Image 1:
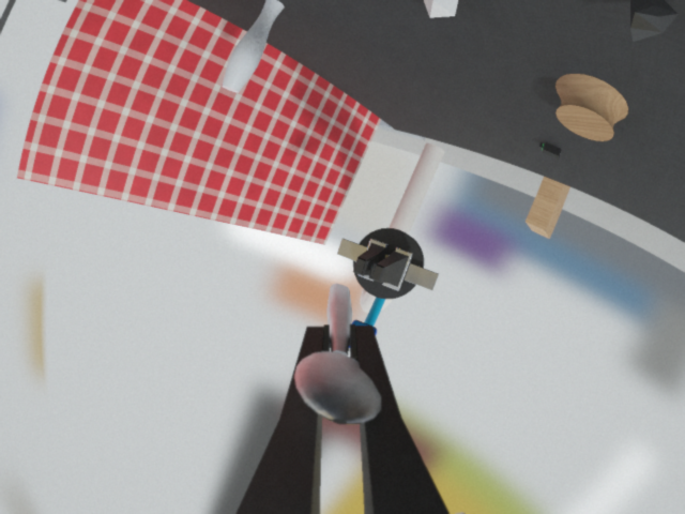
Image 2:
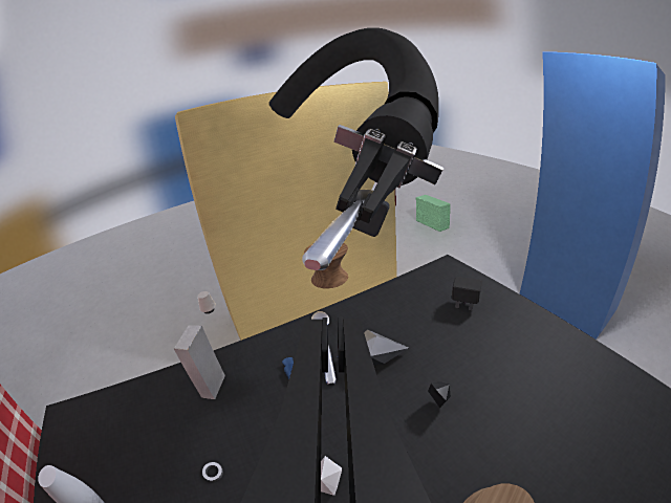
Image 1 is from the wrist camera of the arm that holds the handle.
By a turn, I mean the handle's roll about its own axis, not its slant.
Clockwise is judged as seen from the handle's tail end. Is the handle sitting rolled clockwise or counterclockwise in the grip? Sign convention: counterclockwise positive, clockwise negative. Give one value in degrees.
-17.9
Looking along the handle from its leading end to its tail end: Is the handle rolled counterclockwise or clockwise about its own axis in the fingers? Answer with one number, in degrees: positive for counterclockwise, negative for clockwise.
17.9
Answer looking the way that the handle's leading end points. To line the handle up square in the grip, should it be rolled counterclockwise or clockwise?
Counterclockwise
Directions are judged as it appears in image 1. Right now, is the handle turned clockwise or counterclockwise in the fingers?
Clockwise
